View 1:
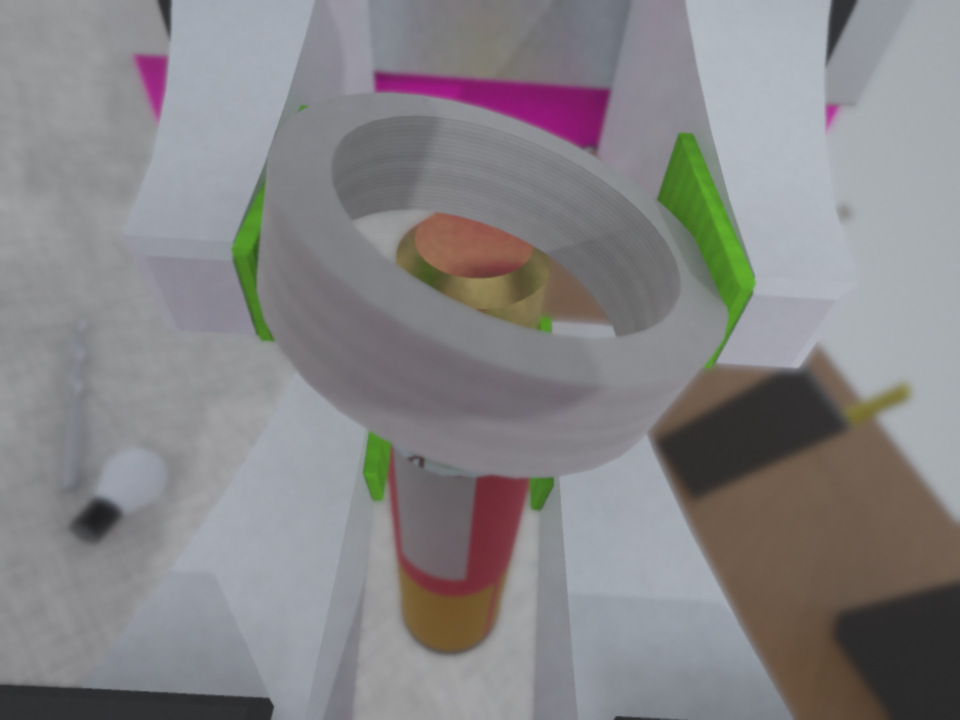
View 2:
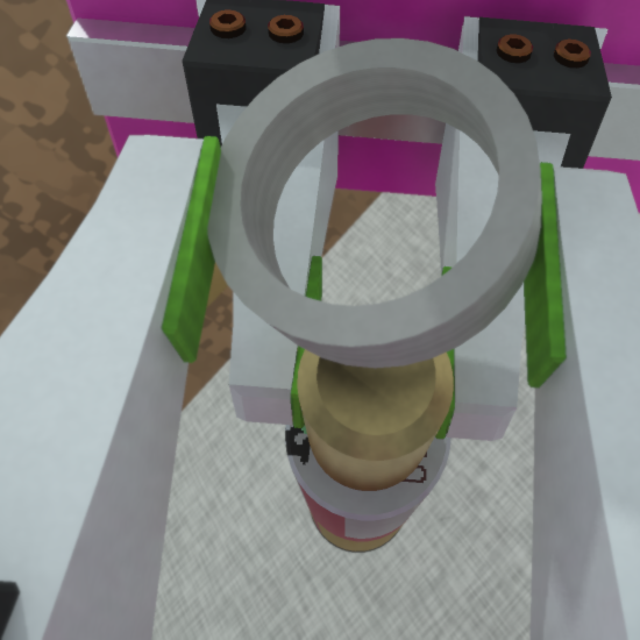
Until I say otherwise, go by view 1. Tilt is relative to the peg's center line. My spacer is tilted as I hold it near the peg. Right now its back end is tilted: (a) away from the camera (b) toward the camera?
a
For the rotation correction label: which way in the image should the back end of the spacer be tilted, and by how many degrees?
Left, 15°
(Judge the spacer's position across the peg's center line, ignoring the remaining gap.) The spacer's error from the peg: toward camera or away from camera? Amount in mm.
Toward camera, 15 mm.
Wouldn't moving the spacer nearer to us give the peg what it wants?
No
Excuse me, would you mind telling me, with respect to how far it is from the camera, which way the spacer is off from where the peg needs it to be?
Too near the camera
